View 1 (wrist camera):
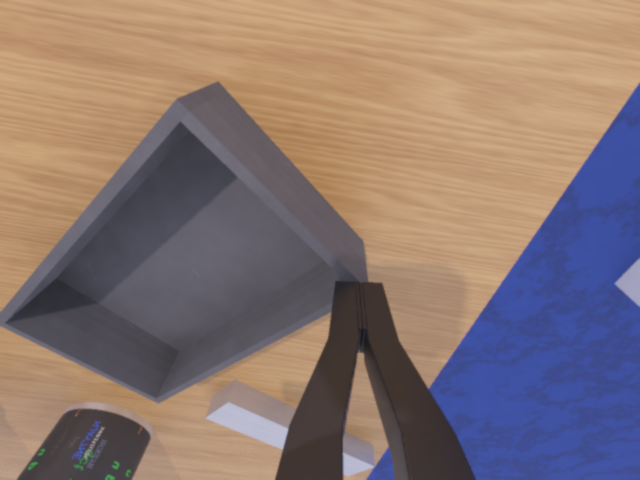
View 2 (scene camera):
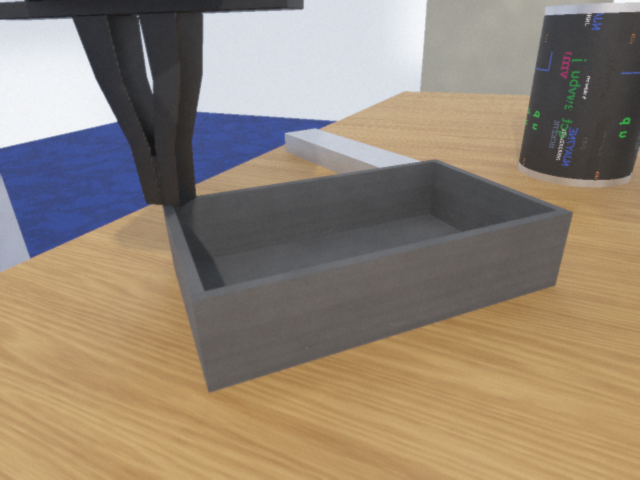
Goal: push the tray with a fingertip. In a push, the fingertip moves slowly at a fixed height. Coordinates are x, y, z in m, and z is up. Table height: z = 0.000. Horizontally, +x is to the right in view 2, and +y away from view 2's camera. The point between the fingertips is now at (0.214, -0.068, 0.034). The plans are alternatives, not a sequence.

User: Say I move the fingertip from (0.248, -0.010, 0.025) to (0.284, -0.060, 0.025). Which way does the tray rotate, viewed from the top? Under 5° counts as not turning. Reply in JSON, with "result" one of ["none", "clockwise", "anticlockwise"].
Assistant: {"result": "none"}

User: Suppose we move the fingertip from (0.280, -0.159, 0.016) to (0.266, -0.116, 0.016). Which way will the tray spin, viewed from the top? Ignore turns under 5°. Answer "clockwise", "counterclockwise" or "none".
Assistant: clockwise

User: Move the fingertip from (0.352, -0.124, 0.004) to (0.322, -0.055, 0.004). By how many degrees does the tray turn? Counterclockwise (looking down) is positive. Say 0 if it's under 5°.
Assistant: 36
